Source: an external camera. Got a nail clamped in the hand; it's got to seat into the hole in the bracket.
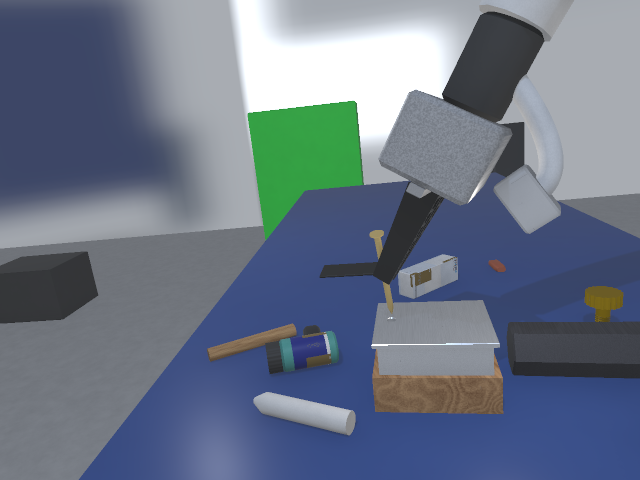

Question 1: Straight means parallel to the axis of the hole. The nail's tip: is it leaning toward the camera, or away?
away
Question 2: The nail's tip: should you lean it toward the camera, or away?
toward
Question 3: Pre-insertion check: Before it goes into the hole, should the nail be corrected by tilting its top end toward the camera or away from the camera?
Its top end should be tilted 14° away from the camera.
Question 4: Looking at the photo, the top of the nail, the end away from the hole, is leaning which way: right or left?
left
